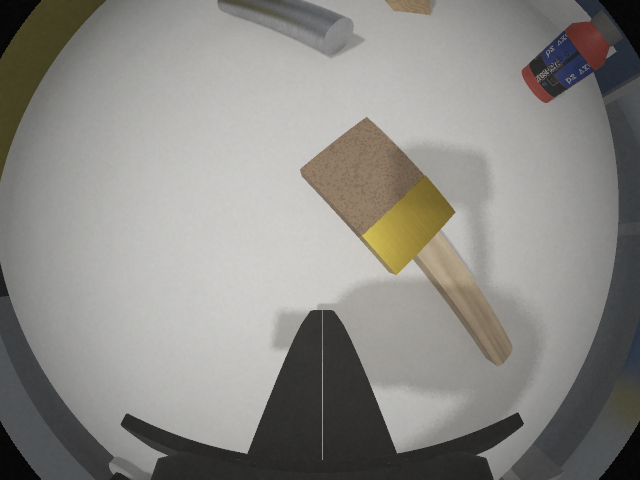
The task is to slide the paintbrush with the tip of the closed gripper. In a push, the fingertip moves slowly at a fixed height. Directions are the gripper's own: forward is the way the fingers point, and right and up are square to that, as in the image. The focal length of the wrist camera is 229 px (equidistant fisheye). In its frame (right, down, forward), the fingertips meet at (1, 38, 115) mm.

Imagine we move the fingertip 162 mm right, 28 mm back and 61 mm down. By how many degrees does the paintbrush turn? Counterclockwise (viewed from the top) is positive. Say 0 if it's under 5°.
0
